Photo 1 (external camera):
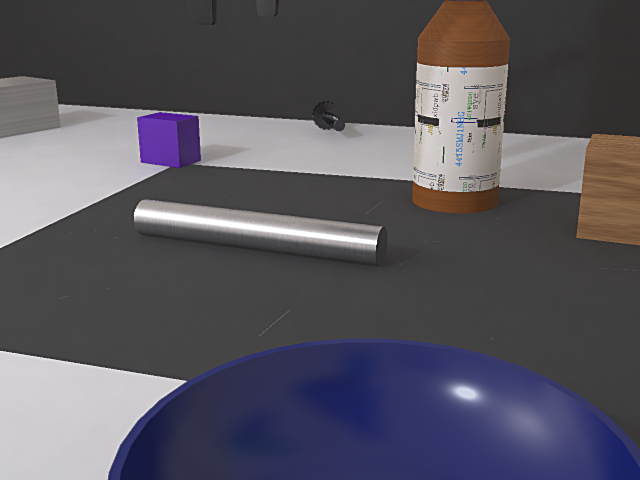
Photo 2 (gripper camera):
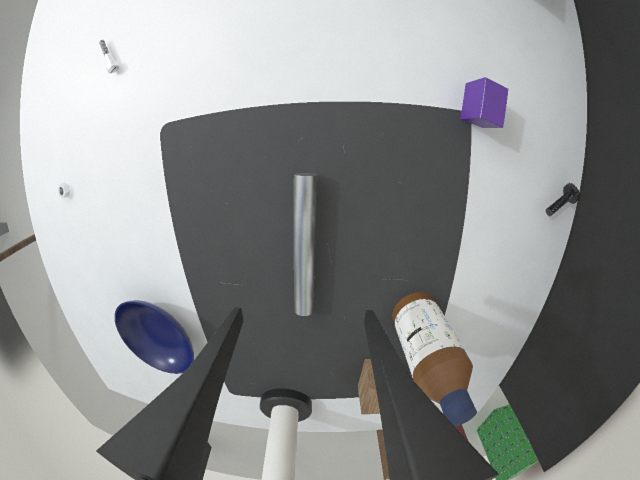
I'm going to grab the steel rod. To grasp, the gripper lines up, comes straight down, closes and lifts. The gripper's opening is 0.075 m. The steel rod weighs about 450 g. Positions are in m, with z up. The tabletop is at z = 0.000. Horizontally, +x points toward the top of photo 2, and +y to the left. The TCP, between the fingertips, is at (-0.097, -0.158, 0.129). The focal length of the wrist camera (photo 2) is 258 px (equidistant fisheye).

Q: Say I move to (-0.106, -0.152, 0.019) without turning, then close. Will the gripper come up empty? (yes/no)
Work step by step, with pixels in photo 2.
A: Open fingertips: (267, 252) and (341, 252)
Their height above the table: 0.019 m
Way in: clear.
The fingers overlap it by 0.003 m from their tips.
They meet a corner or a slope.
That's too steep for friction to hold.
Answer: yes
